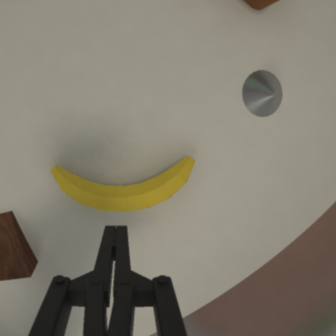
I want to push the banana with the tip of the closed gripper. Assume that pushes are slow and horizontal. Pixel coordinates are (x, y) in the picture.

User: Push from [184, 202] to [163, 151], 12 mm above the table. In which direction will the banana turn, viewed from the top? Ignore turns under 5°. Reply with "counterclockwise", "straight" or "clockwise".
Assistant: counterclockwise
